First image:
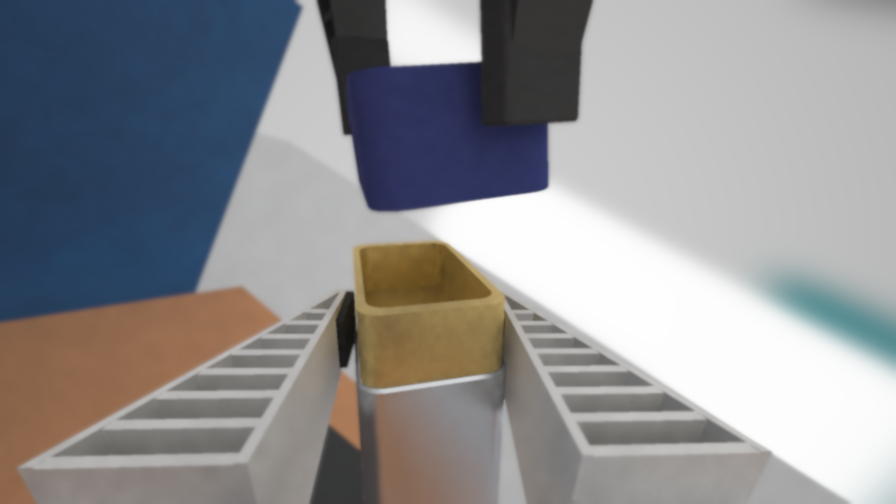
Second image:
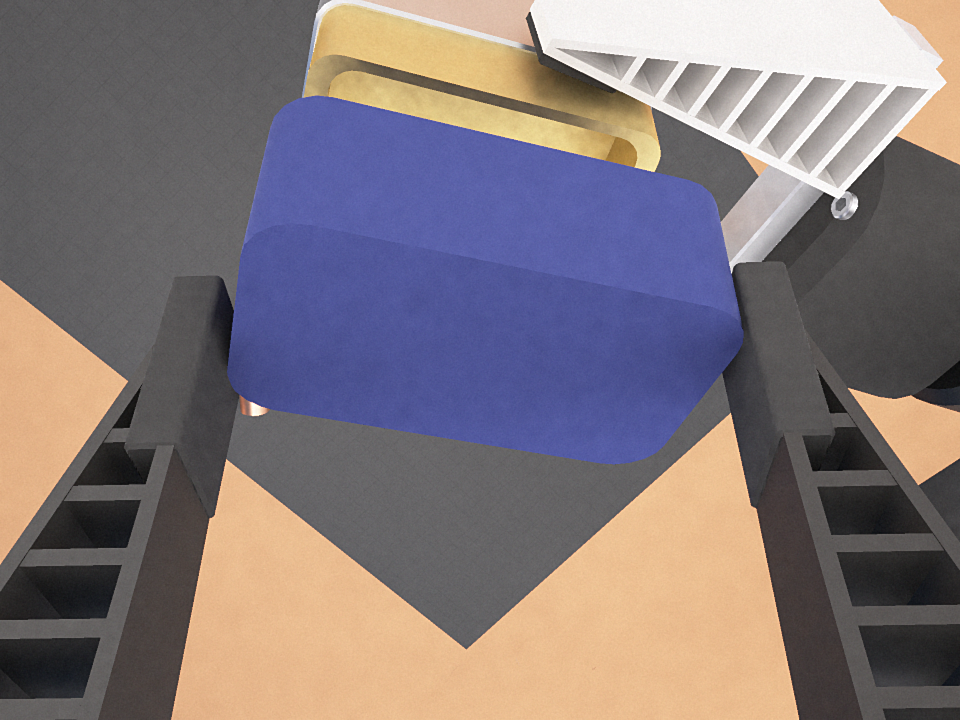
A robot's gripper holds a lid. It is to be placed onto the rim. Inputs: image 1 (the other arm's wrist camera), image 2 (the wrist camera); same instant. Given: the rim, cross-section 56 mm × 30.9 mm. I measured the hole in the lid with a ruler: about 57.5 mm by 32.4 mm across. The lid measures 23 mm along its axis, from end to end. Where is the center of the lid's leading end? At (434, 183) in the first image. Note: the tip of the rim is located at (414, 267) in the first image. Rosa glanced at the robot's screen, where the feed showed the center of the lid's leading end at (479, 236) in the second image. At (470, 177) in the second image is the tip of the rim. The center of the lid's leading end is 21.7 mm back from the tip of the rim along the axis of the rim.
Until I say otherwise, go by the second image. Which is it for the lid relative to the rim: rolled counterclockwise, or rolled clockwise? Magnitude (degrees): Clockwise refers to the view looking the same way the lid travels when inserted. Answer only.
0°
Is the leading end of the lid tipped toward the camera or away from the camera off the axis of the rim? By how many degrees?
Toward, 6°
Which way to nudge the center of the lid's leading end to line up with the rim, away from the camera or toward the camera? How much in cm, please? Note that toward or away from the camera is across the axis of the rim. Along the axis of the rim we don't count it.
Away, 0.52 cm
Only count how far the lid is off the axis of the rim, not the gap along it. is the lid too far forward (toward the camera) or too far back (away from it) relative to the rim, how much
too far forward, 5.2 mm
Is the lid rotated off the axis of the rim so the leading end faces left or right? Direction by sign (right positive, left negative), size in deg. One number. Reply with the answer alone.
0
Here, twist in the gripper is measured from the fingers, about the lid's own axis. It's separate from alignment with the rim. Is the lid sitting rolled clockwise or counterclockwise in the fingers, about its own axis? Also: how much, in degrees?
Clockwise, 18°
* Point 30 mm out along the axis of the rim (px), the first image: (412, 149)
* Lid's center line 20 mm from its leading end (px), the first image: (426, 98)
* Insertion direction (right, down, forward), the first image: [-0.01, 0.96, 0.26]
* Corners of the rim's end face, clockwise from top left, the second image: (312, 47), (670, 139), (598, 283), (283, 213)
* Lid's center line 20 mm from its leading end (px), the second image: (478, 346)
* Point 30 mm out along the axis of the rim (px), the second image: (468, 303)
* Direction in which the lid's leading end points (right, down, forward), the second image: [0.01, -0.79, 0.62]
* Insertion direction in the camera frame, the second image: [0.00, -0.72, 0.70]
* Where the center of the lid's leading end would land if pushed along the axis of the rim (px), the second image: (480, 150)
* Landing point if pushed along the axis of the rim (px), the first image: (434, 265)
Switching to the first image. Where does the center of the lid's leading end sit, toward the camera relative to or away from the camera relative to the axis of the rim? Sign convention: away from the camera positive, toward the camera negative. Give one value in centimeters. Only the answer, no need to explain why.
0.10
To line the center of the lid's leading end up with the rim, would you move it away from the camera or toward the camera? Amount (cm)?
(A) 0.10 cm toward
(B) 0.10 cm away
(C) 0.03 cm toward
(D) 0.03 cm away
A
